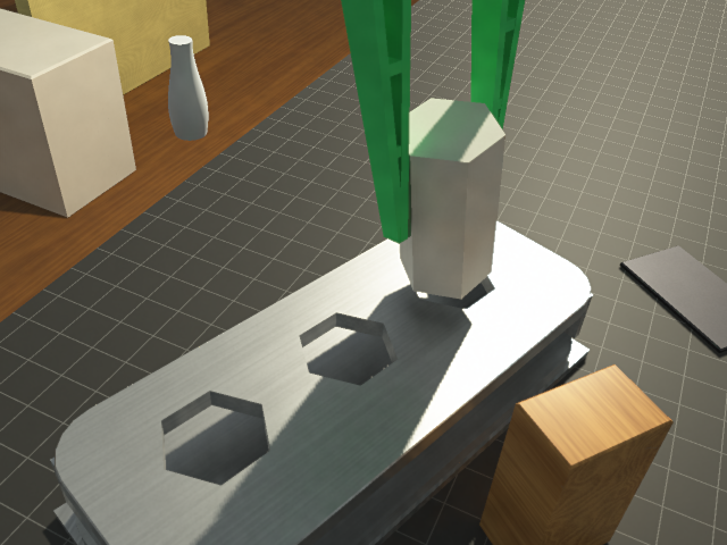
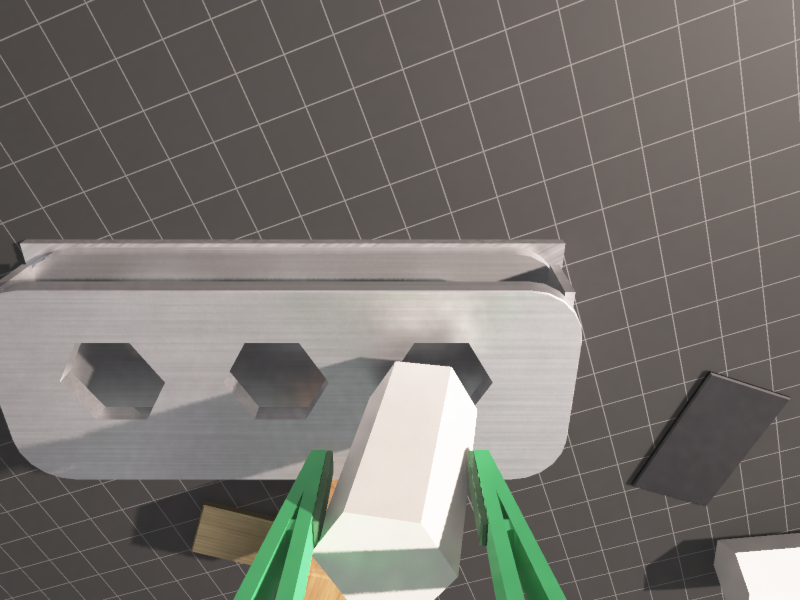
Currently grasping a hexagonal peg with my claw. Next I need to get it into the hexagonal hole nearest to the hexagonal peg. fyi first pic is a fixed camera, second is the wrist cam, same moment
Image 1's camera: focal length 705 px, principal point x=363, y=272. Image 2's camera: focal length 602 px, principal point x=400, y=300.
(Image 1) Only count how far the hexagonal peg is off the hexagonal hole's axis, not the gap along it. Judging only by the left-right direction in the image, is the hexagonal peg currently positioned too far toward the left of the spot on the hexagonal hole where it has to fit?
Yes
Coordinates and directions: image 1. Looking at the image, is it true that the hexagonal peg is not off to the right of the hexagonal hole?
Yes
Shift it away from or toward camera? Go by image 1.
Away
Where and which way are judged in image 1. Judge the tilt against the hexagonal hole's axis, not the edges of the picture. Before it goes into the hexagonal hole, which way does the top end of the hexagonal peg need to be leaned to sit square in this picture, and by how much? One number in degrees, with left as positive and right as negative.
-5°
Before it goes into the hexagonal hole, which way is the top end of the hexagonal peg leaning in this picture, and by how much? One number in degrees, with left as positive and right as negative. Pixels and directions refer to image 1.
5°
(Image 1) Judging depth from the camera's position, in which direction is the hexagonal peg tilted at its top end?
Toward the camera's position
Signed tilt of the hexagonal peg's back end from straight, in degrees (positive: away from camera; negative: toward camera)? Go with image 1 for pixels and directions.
-9°
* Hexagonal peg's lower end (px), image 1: x=445, y=265
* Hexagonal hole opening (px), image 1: x=450, y=279
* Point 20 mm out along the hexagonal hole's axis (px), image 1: x=458, y=233
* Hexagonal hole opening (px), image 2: x=440, y=382
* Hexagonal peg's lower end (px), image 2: x=422, y=403
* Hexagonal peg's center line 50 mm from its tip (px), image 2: x=388, y=541
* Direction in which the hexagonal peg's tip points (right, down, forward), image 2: [0.18, -0.45, 0.87]
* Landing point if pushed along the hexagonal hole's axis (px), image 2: x=421, y=384
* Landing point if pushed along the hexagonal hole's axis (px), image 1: x=441, y=286
